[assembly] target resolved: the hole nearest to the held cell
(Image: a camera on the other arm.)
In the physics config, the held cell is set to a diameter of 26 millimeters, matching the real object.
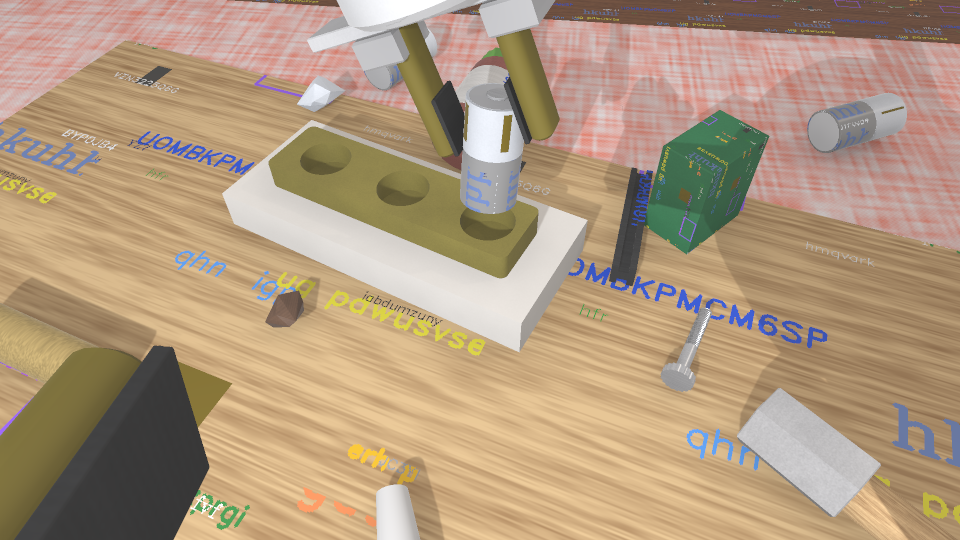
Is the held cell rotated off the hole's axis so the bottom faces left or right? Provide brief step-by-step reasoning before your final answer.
Bottom at (488, 197)
50 mm back along its center line: (497, 96)
If it were straight, that would be at (488, 104)
The difference has a component of 8.9 px right
At about 2.47 px/mm, that's 8.9 / 2.47 = 3.6 mm
Its tail end leans asin(3.6 / 50) = 4° that way, so its bottom points left
Final answer: Left
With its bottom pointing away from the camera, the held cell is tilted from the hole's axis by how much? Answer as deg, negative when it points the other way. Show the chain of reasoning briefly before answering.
If it were straight, the held cell would be seen about 48° from end-on
It's seen about 56° from end-on
Its tail end leans 56 - 48 = 8° away from the camera, so its bottom points toward the camera
Final answer: -8
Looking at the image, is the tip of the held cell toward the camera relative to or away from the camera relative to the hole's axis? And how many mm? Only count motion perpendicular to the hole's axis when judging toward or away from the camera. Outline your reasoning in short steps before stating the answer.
Bottom at (488, 197), hole at (487, 220)
Gap along the axis ≈ 14.3 mm
Pushed straight in, it lands at (488, 220)
Its miss has a component of 0.1 px away from the camera
Scale that way ≈ 1.47 px/mm
Offset = 0.1 / 1.47 = 0.1 mm
Final answer: Away, 0.1 mm
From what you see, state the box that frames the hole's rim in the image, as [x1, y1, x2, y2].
[460, 201, 515, 240]
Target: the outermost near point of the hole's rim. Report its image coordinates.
(487, 240)
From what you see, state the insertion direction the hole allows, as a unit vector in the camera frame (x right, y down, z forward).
[0.01, 0.66, 0.75]
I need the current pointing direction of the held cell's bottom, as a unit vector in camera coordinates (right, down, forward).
[-0.07, 0.76, 0.65]
